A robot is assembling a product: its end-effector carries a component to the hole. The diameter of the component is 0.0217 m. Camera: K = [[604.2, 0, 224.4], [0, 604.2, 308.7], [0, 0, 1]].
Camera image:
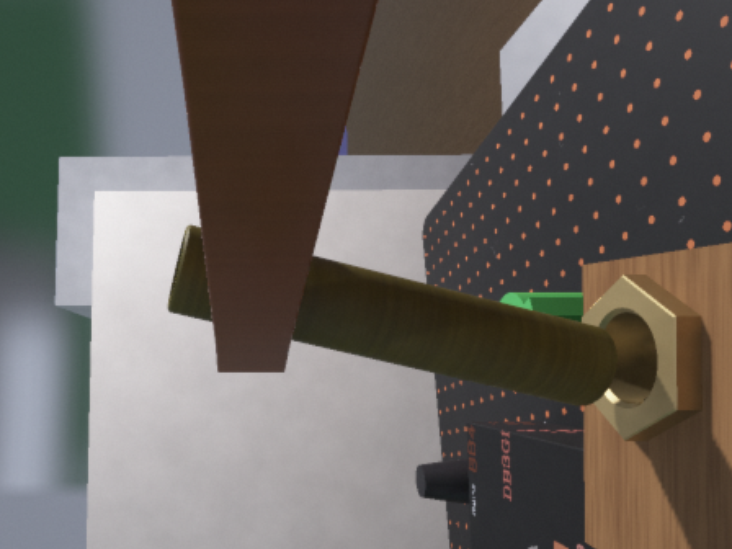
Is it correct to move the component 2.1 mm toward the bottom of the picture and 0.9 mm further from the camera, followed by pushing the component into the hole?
Not yet. That move goes the wrong way. Tilt the component's rear end 12 deg toward the bottom of the picture and 10 deg further from the camera, pivoting on its tip. Shift the component 2.1 mm toward the top of the picture and 0.9 mm further from the camera. Then slide it straight in.
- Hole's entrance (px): (622, 357)
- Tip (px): (584, 365)
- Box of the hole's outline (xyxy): [595, 312, 653, 403]
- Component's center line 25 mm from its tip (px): (498, 345)
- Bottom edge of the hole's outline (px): (625, 403)
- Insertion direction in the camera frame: [1.00, 0.00, -0.02]
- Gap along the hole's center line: 10.7 mm
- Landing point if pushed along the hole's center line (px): (625, 365)
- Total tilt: 16 deg
